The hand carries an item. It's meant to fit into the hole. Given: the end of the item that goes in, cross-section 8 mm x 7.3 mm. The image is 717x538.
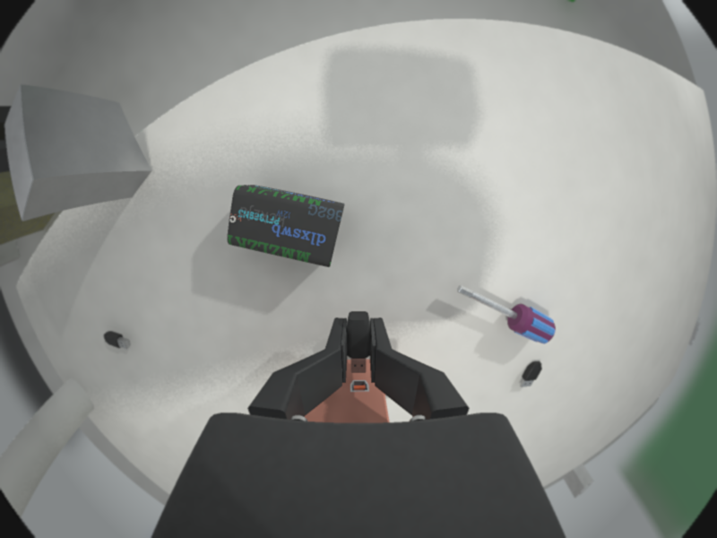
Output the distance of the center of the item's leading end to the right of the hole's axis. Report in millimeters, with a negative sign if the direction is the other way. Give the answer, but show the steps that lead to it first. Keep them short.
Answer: Leading end at [358, 369], hole at [359, 385]
Gap along the axis ≈ 11.1 mm
Pushed straight in, it lands at [358, 383]
Its miss has a component of 1.0 px to the left
Scale that way ≈ 1.74 px/mm
Offset = 1.0 / 1.74 = 0.6 mm
Final answer: -0.6
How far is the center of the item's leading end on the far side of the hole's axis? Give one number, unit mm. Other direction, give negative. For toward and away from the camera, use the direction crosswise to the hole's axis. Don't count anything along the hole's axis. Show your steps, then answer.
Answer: Leading end at [358, 369], hole at [359, 385]
Gap along the axis ≈ 11.1 mm
Pushed straight in, it lands at [358, 383]
Its miss has a component of 2.2 px further from the camera
Scale that way ≈ 1.16 px/mm
Offset = 2.2 / 1.16 = 1.9 mm
Final answer: 1.9
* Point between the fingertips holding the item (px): [358, 336]
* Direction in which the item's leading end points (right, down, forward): [0.00, 0.95, 0.31]
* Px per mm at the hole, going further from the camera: 1.2
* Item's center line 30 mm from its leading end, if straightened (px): [358, 323]
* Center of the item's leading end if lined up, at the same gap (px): [359, 371]
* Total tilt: 0°
